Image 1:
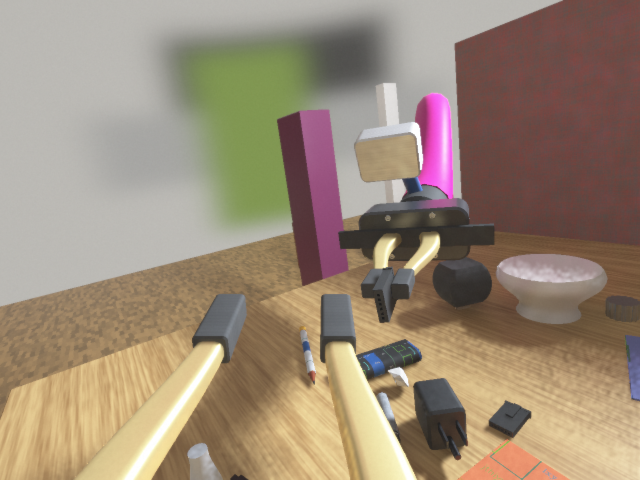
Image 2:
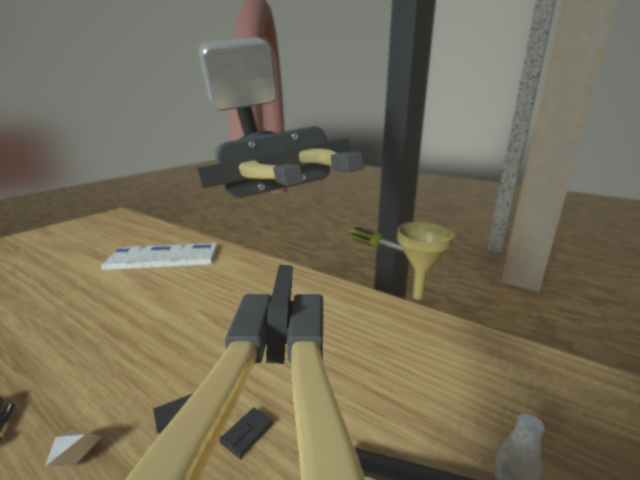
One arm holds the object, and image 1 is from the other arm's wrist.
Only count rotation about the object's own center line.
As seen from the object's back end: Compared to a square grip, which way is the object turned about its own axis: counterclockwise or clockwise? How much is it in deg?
5.2 degrees clockwise
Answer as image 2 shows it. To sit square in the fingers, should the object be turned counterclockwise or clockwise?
counterclockwise
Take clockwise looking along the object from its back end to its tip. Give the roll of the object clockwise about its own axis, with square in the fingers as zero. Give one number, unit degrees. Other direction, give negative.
5.2
